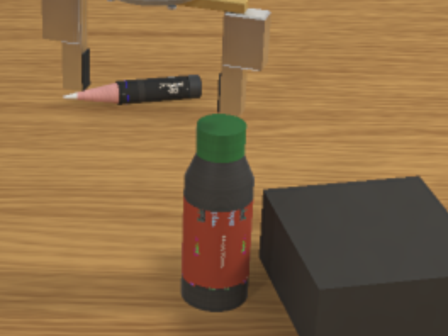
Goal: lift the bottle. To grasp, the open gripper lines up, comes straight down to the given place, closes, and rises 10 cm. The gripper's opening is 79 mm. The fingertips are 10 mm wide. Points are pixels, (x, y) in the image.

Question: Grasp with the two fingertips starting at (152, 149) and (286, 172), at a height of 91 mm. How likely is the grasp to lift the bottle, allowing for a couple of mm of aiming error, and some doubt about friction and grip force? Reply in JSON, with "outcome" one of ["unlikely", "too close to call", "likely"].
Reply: {"outcome": "likely"}
